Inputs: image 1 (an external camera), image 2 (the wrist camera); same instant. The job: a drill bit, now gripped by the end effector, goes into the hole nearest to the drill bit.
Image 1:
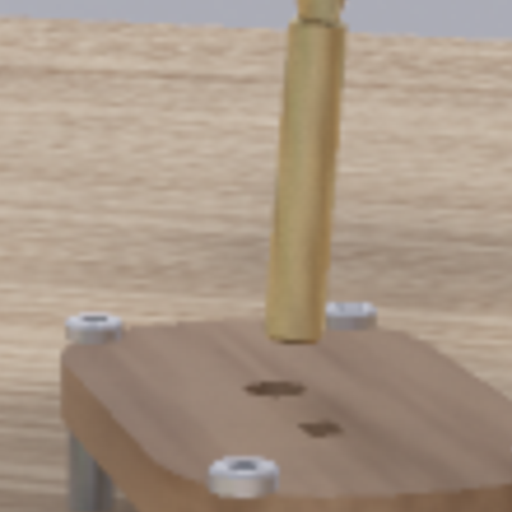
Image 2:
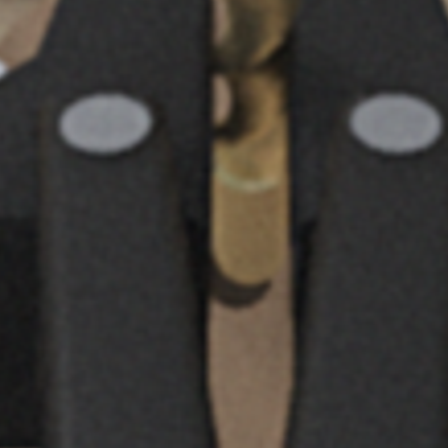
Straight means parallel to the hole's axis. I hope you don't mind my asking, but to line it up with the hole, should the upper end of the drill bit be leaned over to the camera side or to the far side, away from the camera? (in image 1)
Camera side

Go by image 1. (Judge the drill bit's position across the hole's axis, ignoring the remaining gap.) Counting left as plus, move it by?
1.7 mm

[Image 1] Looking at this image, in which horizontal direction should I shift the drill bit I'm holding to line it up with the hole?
To the left.

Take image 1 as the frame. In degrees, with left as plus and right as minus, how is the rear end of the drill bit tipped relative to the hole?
-4°

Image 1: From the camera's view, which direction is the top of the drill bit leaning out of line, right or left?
Right

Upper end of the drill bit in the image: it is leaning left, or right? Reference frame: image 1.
right

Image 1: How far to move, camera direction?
0.9 mm toward the camera.

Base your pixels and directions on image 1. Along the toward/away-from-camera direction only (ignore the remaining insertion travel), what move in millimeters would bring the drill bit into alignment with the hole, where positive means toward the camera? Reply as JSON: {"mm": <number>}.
{"mm": 0.9}
